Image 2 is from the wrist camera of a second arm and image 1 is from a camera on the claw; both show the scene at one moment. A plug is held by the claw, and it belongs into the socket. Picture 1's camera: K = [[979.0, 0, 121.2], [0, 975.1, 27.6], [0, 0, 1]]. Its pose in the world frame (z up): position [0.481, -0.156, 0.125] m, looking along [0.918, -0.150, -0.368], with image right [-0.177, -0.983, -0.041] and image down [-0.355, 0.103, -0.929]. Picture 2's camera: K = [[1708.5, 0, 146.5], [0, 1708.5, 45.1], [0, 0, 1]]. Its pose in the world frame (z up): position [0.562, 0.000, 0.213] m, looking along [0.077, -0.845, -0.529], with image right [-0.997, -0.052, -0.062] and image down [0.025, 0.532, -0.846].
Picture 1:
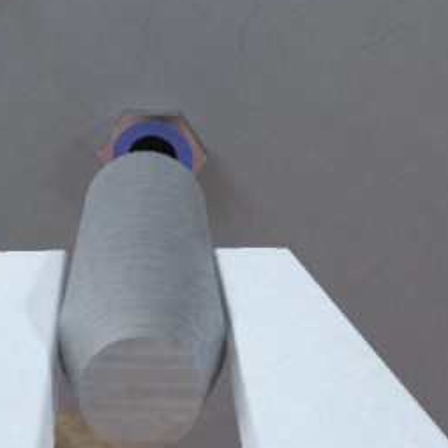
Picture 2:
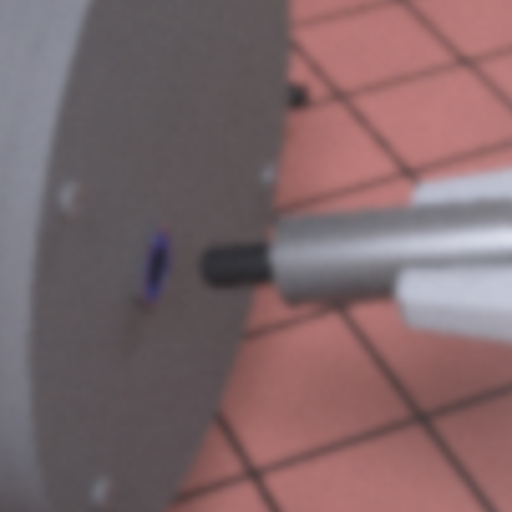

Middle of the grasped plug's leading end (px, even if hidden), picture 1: [145, 177]
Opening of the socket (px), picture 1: [152, 157]
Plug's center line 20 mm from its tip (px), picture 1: [144, 242]
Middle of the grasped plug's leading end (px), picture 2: [205, 268]
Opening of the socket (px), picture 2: [157, 266]
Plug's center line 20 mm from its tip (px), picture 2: [355, 256]
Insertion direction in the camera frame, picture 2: [-0.93, -0.14, 0.34]
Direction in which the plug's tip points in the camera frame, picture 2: [-0.92, 0.12, 0.36]
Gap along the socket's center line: 7 mm
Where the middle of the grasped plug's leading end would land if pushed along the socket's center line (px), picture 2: [156, 258]
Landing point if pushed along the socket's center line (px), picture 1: [152, 147]

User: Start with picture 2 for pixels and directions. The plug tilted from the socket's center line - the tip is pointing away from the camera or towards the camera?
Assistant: Away

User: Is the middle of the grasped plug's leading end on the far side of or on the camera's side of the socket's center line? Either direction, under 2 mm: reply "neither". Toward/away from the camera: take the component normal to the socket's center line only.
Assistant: neither

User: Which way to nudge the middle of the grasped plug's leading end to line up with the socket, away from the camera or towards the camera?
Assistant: Away

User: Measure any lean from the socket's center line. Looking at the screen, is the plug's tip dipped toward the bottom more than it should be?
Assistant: Yes

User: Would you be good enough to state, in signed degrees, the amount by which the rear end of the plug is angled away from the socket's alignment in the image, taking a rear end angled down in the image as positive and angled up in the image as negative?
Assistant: -15°
